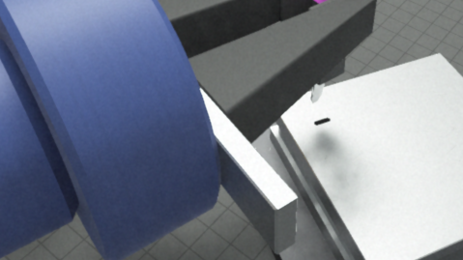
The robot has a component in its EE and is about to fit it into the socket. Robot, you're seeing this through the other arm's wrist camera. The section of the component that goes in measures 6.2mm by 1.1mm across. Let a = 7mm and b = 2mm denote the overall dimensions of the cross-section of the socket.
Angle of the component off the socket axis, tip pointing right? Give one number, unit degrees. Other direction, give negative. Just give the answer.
-3

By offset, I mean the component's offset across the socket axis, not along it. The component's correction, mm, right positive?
4 mm

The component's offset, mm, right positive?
-4 mm

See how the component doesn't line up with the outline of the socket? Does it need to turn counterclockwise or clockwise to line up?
clockwise
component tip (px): (314, 102)
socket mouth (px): (322, 121)
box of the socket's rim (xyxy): [314, 117, 329, 124]
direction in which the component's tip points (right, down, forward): [-0.13, 0.77, 0.63]
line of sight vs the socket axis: 42°
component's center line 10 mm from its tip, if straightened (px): (317, 84)
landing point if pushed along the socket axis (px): (312, 120)
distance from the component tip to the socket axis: 4 mm
